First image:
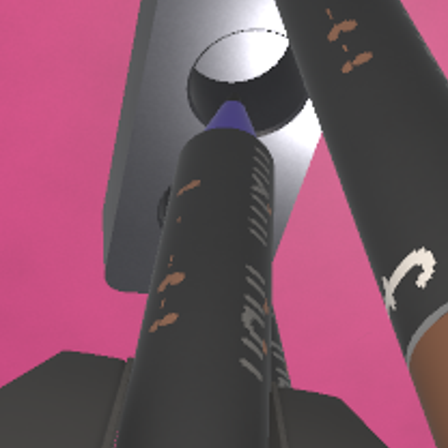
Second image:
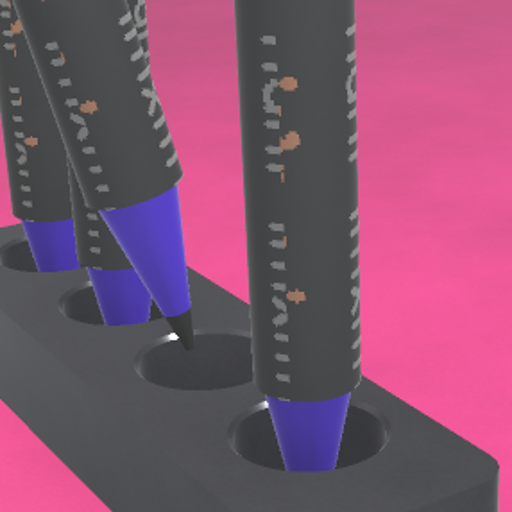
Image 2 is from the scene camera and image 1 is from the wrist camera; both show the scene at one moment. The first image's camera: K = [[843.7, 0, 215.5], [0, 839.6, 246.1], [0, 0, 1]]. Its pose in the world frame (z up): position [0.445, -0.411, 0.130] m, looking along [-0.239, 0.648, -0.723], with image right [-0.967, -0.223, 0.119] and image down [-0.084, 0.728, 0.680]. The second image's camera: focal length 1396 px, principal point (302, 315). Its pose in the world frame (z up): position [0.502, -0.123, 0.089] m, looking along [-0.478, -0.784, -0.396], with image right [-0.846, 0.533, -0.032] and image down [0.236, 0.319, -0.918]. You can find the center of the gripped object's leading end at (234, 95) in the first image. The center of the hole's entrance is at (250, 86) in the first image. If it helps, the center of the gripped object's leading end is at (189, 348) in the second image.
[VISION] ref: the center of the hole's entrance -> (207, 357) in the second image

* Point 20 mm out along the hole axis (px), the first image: (266, 144)
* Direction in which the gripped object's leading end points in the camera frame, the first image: [0.07, -0.57, 0.82]
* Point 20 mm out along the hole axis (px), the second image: (200, 252)
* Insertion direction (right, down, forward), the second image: [0.03, 0.92, 0.40]
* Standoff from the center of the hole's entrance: 3.1 mm
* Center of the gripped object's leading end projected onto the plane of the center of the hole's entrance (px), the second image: (191, 364)
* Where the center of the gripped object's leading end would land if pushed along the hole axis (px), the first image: (232, 87)
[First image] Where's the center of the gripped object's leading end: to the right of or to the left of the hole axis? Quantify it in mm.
Left, 3.5 mm
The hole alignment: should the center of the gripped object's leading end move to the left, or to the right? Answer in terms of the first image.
Right
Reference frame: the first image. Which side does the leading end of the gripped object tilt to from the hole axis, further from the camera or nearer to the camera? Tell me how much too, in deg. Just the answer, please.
Further, 11°
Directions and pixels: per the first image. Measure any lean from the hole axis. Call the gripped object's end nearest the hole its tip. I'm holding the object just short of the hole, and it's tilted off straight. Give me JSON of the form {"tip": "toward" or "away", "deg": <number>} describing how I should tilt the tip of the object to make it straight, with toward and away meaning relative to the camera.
{"tip": "toward", "deg": 11}
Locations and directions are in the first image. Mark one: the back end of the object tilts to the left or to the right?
left
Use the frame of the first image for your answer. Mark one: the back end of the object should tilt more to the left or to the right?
right
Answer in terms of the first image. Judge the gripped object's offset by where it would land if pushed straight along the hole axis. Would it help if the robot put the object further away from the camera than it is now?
Yes
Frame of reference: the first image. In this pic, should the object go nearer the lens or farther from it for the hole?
Farther
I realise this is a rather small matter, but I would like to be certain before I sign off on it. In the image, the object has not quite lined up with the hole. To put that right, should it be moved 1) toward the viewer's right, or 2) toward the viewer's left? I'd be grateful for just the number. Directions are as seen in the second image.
1
